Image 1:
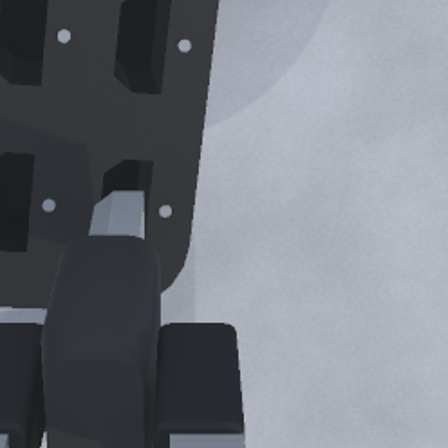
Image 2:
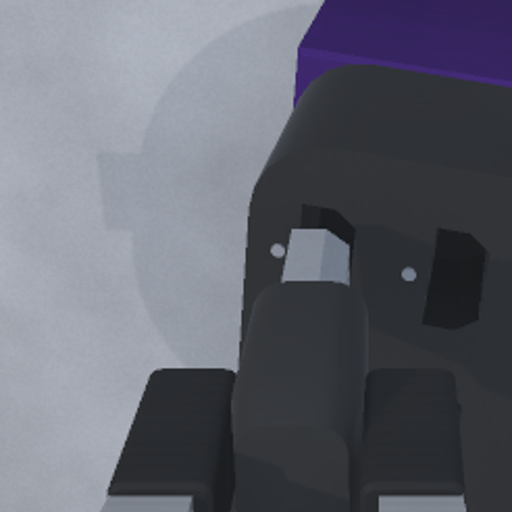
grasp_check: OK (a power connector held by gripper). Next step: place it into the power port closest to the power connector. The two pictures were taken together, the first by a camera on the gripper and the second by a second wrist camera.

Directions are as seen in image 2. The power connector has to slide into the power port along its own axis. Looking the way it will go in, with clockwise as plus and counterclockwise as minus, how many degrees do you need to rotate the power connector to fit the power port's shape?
+7°
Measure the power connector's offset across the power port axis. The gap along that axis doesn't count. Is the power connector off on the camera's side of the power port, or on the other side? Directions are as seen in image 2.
the camera's side
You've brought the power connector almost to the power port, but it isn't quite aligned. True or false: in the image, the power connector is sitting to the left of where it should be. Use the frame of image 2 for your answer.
False
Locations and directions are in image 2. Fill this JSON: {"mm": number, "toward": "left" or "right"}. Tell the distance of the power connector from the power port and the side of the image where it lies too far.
{"mm": 0.7, "toward": "right"}
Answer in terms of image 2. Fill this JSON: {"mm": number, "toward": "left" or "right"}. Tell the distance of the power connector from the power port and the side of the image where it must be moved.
{"mm": 0.7, "toward": "left"}
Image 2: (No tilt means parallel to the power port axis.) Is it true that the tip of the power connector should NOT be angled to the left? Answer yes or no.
yes
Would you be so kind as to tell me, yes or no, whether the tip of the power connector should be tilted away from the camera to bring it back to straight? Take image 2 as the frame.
No
